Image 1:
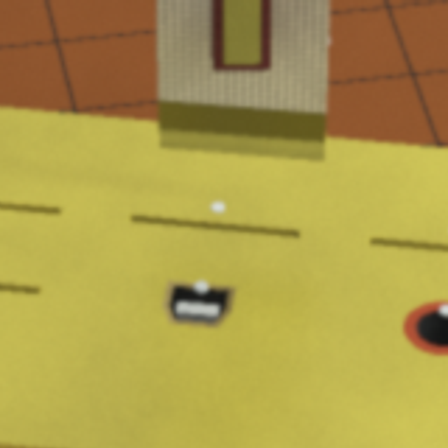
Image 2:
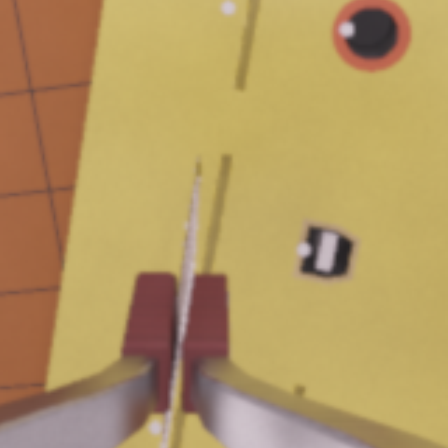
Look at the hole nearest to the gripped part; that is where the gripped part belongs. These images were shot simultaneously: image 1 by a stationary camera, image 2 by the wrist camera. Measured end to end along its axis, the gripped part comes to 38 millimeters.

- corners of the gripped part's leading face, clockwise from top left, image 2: (197, 156), (201, 156), (178, 307), (174, 306)
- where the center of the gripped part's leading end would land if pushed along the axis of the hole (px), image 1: (241, 212)
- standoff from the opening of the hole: 12 mm

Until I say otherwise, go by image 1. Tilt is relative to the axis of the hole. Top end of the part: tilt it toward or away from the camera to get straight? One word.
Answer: away

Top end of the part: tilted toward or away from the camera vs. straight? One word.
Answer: toward
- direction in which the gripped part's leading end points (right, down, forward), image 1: [-0.01, 0.62, 0.79]
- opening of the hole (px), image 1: (214, 224)

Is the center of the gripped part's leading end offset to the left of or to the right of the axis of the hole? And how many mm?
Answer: 4 mm right
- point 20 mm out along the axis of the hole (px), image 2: (200, 283)
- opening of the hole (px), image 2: (213, 230)

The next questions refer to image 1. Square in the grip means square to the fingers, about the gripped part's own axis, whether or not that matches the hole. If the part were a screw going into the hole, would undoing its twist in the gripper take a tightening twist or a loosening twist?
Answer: It would take a loosening twist of 8 degrees.

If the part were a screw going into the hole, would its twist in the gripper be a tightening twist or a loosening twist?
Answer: It would be a tightening twist of 8 degrees.
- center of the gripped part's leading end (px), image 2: (187, 232)

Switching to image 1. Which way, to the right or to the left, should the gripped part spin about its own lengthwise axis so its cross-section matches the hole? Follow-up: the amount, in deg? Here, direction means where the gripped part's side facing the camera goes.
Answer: 1° left

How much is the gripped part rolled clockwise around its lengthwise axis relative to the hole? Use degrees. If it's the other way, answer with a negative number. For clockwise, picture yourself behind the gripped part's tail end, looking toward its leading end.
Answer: -1
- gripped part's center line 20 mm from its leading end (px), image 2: (182, 293)
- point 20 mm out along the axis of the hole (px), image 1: (215, 122)
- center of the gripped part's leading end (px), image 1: (242, 153)

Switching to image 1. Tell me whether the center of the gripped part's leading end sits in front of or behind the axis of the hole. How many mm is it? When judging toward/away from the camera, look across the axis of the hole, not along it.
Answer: 3 mm behind

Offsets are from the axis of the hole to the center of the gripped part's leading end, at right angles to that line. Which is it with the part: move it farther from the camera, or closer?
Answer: Move it closer to the camera, 3 mm.
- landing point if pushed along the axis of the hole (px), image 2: (196, 205)

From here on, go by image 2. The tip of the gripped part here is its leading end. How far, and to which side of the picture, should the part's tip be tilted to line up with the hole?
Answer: 5° to the right

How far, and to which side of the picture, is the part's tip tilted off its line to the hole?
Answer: 5° to the left
